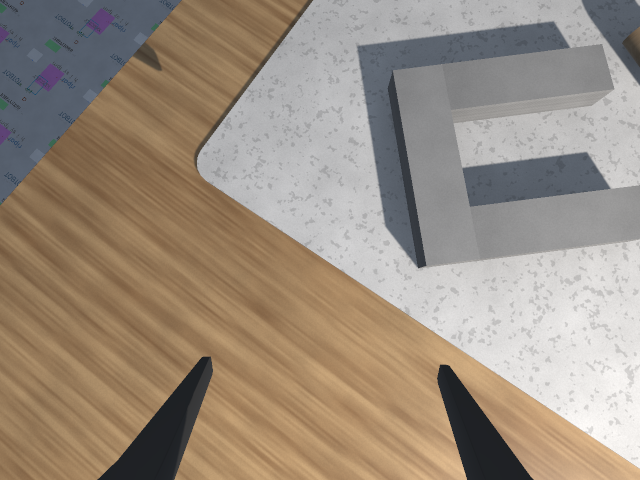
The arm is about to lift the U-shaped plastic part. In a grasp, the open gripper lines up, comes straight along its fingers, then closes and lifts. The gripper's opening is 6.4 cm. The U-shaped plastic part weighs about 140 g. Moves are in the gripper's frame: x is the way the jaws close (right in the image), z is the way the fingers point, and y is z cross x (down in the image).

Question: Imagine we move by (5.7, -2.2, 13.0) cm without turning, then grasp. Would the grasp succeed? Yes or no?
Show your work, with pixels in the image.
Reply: Open fingertips: (373, 169) and (486, 172)
Their height above the table: 1.2 cm
Way in: clear.
The fingers overlap it by 1.0 cm from their tips.
Width at the pads: 3.0 cm
Once gripped, the pads press on it about 10° from head-on.
Weight: about 140 g
Center of mass: (495, 158)
The pads can hold that.
Answer: Yes

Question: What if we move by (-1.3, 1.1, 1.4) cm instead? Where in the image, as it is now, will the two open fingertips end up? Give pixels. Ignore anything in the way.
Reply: (189, 356) and (382, 363)

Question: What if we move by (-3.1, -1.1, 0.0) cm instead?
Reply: (94, 329) and (329, 337)
